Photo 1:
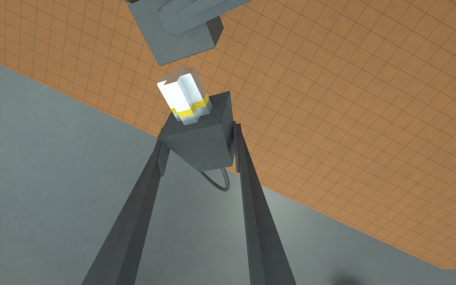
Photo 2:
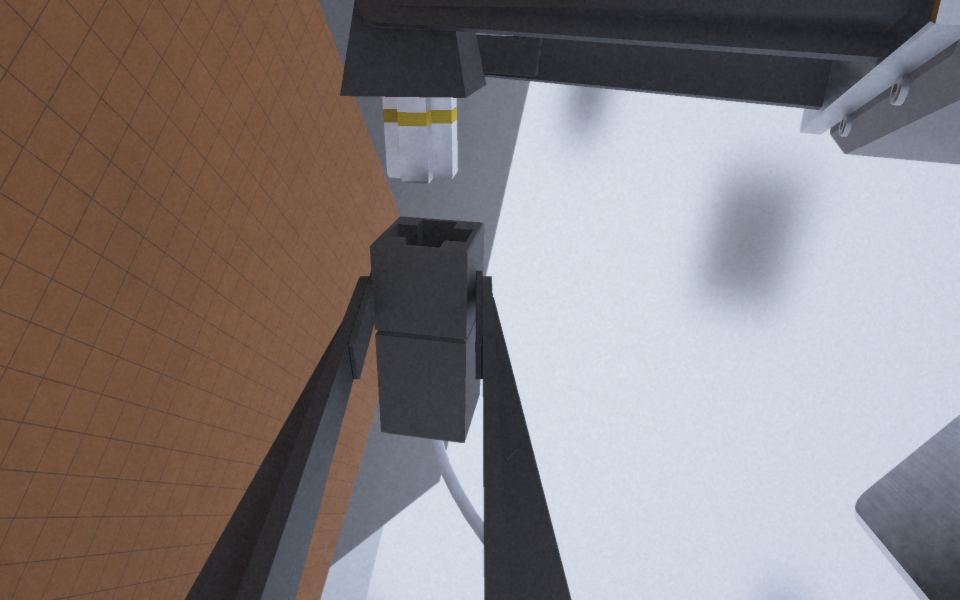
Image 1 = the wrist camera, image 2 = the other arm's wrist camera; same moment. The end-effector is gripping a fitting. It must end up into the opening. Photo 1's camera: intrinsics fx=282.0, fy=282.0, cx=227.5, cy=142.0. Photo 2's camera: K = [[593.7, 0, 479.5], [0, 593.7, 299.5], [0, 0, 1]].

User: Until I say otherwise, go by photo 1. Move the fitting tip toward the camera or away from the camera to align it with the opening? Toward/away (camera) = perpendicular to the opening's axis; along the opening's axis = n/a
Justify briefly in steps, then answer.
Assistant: Photo 1: tip at [175, 74], opening at [193, 46]
Photo 2: tip at [423, 175], opening at [430, 232]
Let g be the gap along the axis, d the offset away from photo 1's camera, and s the offset to the right in photo 1
s ≈ -12.2 mm
In photo 1 it looks 7.9 mm out along the axis: 0.97 g - 0.22 d - 0.01 s = 7.9
In photo 2 it looks -1.8 mm across the axis (right is positive): -0.8 d - 0.6 s = -1.8
Solving: g = 10.6 mm, d = 11.4 mm
So: Toward
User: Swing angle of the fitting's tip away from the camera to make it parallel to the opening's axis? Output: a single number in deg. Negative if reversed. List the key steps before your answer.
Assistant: Tip at [175, 74]
50 mm back along its center line: [215, 154]
If it were straight, that would be at [215, 155]
The difference has a component of 1.1 px away from the camera
At about 1.0 px/mm, that's 1.1 / 1.0 = 1.1 mm
Its tail end leans asin(1.1 / 50) = 1° that way, so its tip points toward the camera
So: 1
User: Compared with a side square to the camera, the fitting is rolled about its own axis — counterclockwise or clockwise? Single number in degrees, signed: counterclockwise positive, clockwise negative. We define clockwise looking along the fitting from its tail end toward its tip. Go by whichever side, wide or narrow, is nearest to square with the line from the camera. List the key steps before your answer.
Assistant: Across its tip, its midline runs from [159, 79] to [191, 69]
Square to the camera, that would run from [158, 82] to [191, 66]
So it's rolled about 27° counterclockwise
So: 27
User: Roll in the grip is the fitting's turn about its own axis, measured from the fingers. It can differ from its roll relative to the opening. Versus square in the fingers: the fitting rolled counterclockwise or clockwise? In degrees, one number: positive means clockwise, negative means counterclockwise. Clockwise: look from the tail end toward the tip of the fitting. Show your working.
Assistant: Across its tip, its midline runs from [159, 79] to [191, 69]
Square in the fingers, that would run from [158, 81] to [192, 68]
So it's rolled about 10° counterclockwise
So: -10
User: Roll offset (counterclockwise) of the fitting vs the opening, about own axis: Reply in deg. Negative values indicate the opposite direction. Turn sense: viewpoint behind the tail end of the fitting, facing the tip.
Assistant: 2
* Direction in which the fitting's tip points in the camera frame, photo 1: [-0.35, -0.75, -0.56]
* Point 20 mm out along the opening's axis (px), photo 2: [429, 152]
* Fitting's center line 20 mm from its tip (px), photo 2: [419, 98]
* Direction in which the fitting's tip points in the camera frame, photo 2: [0.00, 0.91, 0.42]
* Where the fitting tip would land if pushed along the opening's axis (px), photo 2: [423, 213]
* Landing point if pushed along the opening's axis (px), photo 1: [164, 53]
